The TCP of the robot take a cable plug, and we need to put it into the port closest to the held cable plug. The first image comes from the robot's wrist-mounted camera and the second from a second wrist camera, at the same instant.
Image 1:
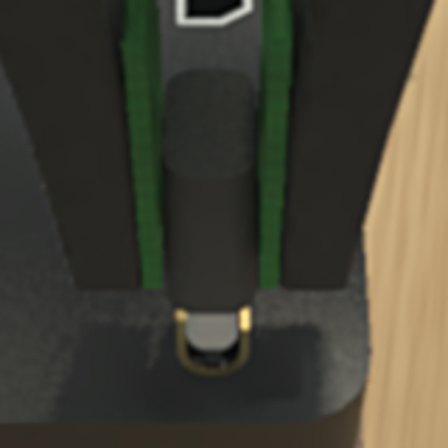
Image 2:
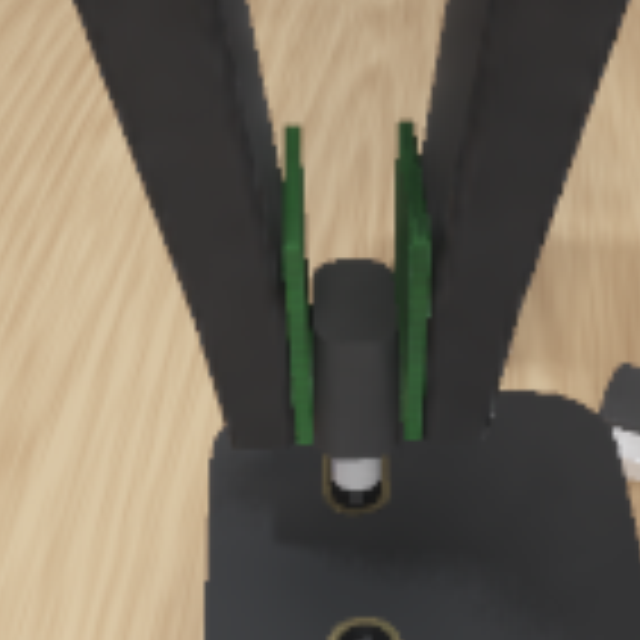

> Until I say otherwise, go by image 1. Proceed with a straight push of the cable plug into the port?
Yes. It's lined up and straight, so push it straight in.
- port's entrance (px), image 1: (213, 326)
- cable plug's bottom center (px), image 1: (212, 309)
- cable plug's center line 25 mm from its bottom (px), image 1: (209, 139)
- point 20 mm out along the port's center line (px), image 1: (211, 200)
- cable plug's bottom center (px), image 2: (355, 455)
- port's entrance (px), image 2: (355, 470)
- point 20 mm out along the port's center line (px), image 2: (353, 363)
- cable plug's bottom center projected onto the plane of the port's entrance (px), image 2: (356, 470)
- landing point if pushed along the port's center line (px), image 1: (212, 326)
